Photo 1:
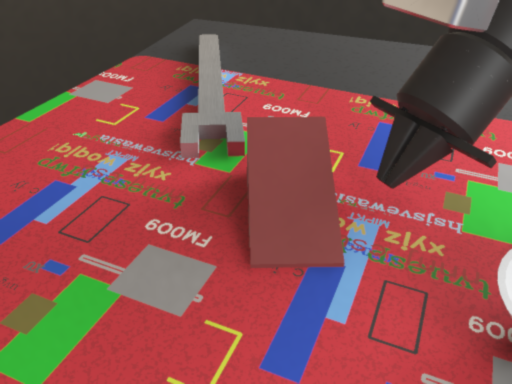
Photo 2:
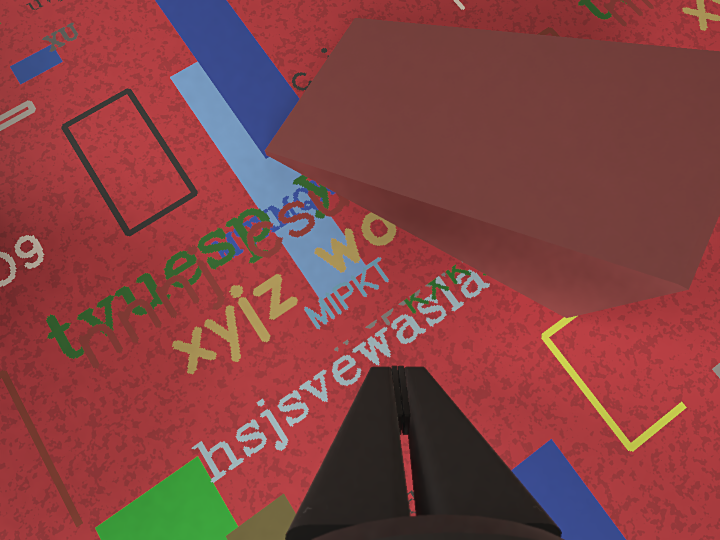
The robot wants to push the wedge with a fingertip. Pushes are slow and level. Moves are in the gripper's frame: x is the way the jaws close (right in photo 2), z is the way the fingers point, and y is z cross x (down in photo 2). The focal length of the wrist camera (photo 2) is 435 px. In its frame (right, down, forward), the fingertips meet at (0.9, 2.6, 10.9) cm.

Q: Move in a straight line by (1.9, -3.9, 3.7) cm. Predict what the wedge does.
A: It slides, and turns clockwise by about 10° (seen from above).
